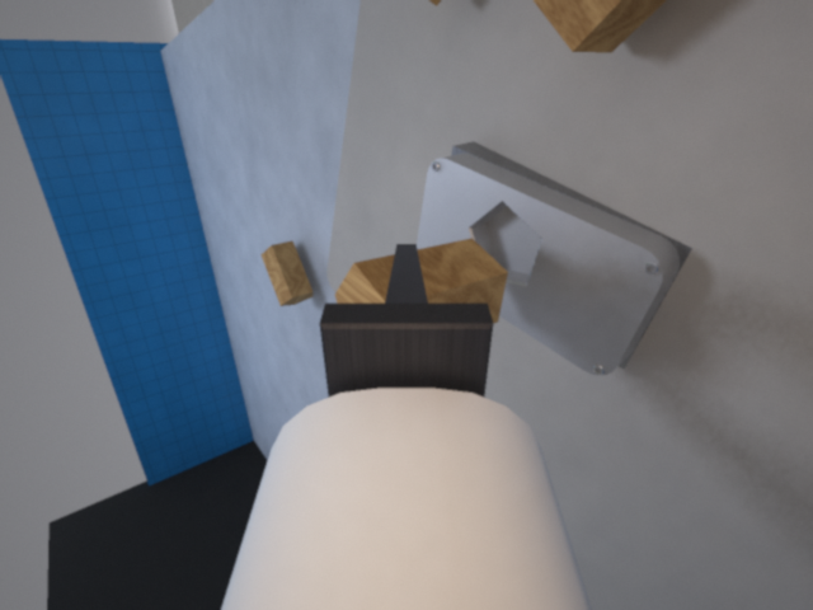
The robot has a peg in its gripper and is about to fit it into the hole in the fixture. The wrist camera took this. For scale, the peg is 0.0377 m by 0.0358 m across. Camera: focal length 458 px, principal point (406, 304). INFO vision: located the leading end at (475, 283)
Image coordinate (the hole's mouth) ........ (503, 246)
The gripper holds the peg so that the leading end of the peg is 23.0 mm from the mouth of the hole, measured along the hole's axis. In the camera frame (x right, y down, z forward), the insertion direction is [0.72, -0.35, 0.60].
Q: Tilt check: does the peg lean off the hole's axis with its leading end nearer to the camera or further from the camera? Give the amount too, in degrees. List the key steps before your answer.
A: Leading end at (475, 283)
20 mm back along its center line: (441, 293)
If it were straight, that would be at (445, 298)
The difference has a component of 1.3 px further from the camera
At about 1.61 px/mm, that's 1.3 / 1.61 = 0.8 mm
Its tail end leans asin(0.8 / 20) = 2° that way, so its leading end points nearer to the camera
Answer: 2 deg nearer
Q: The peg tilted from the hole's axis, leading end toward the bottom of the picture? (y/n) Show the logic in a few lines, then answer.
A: Leading end at (475, 283)
20 mm back along its center line: (441, 293)
If it were straight, that would be at (445, 298)
The difference has a component of 6.5 px toward the top of the picture
At about 2.42 px/mm, that's 6.5 / 2.42 = 2.7 mm
Its tail end leans asin(2.7 / 20) = 8° that way, so its leading end points toward the bottom of the picture
Answer: yes
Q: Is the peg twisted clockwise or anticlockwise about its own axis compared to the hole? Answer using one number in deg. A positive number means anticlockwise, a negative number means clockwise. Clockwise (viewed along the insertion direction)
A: 8
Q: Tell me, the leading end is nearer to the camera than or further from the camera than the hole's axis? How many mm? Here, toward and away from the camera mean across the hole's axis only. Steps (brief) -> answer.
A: Leading end at (475, 283), hole at (503, 246)
Gap along the axis ≈ 23.0 mm
Pushed straight in, it lands at (506, 267)
Its miss has a component of 6.0 px further from the camera
Scale that way ≈ 1.7 px/mm
Offset = 6.0 / 1.7 = 3.5 mm
Answer: 3.5 mm further
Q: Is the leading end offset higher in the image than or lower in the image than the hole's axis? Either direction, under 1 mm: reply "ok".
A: lower
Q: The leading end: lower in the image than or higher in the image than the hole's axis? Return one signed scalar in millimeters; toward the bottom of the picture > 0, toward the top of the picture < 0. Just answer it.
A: 9.4
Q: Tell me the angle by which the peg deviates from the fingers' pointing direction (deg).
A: 53
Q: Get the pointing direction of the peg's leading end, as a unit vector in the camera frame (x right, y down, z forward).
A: [0.79, -0.23, 0.56]
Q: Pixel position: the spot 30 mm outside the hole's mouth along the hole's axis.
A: (461, 265)
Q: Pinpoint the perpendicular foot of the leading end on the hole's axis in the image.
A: (471, 261)
